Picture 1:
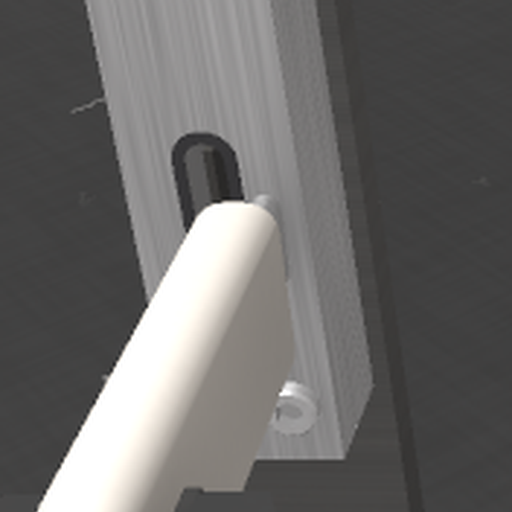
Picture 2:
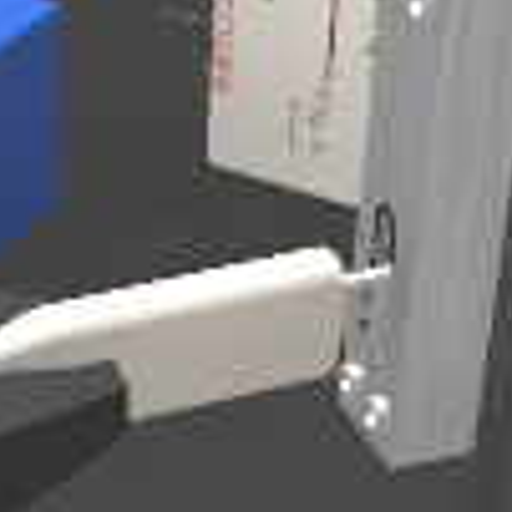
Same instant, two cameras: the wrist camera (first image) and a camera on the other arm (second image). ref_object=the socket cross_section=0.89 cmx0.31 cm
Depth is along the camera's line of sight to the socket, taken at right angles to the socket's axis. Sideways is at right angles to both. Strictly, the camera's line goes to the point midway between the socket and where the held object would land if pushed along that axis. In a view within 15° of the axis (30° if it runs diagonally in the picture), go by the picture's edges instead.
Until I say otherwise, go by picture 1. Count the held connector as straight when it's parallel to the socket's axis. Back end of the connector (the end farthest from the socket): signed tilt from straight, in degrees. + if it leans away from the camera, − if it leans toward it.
-2°
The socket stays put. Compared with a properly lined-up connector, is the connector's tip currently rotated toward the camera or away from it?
The tip is rotated 2° away from the camera.
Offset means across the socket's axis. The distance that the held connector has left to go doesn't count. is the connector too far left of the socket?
no
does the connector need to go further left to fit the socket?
yes
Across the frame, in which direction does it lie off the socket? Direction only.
right
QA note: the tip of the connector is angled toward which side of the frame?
Left
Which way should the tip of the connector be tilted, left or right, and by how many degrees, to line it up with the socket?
Right, 2 degrees
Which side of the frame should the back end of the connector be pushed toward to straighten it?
Left
